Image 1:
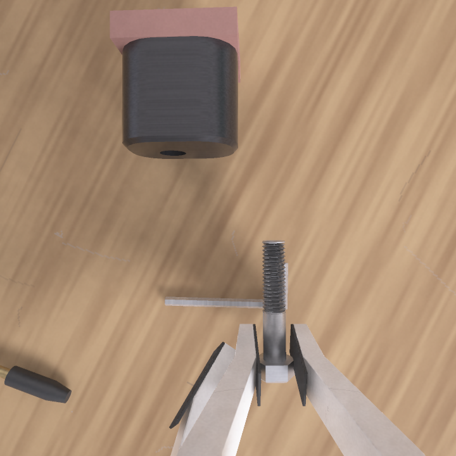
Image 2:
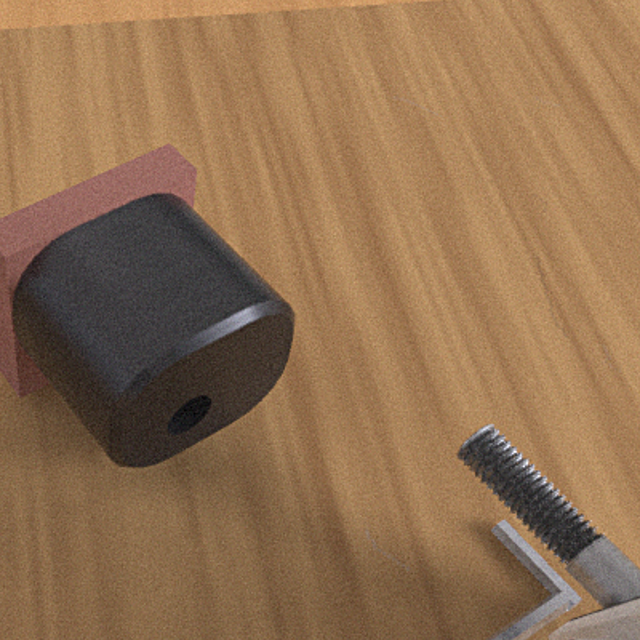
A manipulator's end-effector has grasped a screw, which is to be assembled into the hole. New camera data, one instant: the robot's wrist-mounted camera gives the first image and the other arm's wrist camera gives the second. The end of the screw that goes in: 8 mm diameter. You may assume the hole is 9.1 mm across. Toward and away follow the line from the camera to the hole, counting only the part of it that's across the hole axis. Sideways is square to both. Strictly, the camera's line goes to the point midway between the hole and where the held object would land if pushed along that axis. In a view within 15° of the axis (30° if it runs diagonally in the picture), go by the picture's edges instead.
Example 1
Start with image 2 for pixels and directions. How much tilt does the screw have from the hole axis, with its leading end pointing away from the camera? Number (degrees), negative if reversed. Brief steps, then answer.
If it were straight, the screw would be seen about 75° from end-on
It's seen about 78° from end-on
Its tail end leans 78 - 75 = 3° further from the camera, so its leading end points nearer to the camera
So: -3
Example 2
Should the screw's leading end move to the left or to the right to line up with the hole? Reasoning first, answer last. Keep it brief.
Leading end at (473, 439), hole at (189, 415)
Gap along the axis ≈ 30.3 mm
Pushed straight in, it lands at (348, 320)
Its miss has a component of 181.2 px to the right
Scale that way ≈ 5.9 px/mm
Offset = 181.2 / 5.9 = 30.7 mm
So: Left
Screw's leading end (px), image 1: (273, 240)
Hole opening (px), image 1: (173, 153)
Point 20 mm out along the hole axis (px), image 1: (173, 210)
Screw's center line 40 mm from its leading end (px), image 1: (274, 358)
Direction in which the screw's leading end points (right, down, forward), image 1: [-0.01, -1.00, -0.04]
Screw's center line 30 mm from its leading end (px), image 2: (617, 585)
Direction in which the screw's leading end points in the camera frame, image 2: [-0.56, -0.70, 0.45]
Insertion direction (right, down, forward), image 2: [-0.55, -0.67, 0.50]
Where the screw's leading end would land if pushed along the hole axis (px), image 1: (273, 150)
